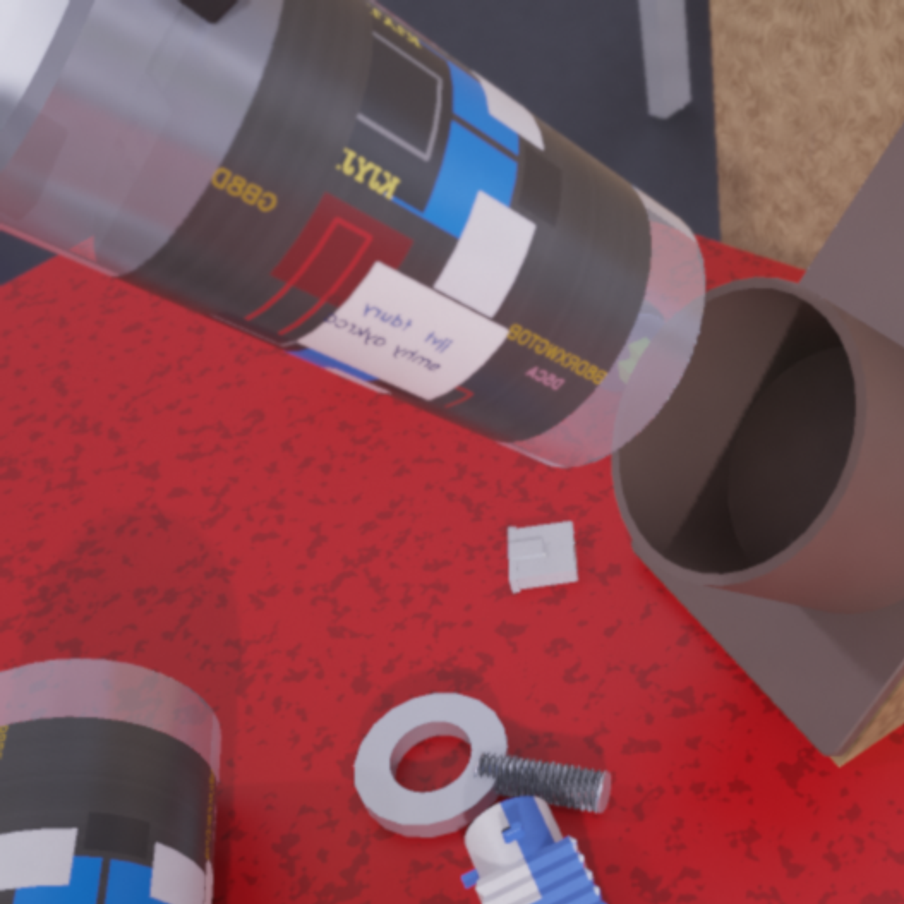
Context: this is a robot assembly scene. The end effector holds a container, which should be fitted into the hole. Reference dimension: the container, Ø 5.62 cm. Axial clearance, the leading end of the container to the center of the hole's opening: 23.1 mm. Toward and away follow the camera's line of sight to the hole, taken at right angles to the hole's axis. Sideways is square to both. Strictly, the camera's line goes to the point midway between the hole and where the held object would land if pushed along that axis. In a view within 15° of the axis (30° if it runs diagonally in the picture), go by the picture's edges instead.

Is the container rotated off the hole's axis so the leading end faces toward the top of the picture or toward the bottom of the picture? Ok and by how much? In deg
Down, 4.6°
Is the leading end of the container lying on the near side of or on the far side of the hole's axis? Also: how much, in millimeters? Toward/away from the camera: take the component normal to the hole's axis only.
Far side, 20 mm
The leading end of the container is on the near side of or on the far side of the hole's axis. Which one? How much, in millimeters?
Far side, 20 mm
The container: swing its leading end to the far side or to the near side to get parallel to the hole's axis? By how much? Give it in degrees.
Far side, 6.1°
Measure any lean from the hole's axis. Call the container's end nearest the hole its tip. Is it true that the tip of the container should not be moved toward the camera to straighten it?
Yes
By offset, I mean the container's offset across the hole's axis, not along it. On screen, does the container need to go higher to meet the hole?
No
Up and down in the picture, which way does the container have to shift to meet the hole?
Down
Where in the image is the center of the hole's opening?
(728, 429)
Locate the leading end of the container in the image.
(606, 340)
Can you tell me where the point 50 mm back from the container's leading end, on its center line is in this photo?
(402, 225)
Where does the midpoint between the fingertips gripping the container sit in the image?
(132, 85)
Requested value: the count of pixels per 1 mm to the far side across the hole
3.7
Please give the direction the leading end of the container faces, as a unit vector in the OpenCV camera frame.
[0.66, 0.29, 0.69]
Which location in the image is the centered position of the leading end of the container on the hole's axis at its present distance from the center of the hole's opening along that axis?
(656, 400)
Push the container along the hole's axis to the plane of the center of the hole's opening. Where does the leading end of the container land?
(678, 371)
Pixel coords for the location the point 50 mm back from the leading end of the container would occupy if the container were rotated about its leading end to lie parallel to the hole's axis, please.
(407, 252)
